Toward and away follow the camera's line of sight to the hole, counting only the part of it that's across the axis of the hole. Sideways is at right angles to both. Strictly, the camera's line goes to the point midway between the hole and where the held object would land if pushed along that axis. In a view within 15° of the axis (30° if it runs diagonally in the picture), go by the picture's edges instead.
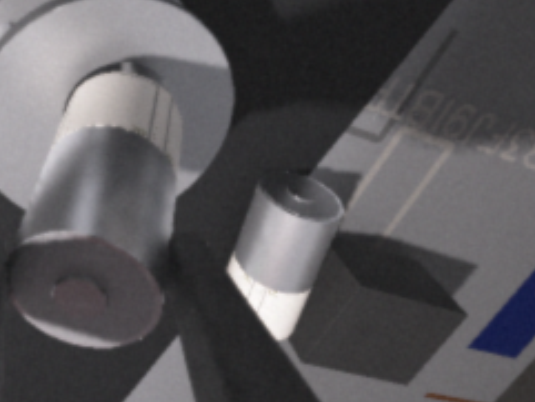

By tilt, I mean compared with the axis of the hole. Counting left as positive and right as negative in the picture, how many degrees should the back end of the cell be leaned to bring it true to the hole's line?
-22°

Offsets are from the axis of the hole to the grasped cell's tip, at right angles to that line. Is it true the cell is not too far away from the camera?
Yes

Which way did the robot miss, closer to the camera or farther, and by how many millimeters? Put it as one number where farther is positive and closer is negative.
-2.5 mm
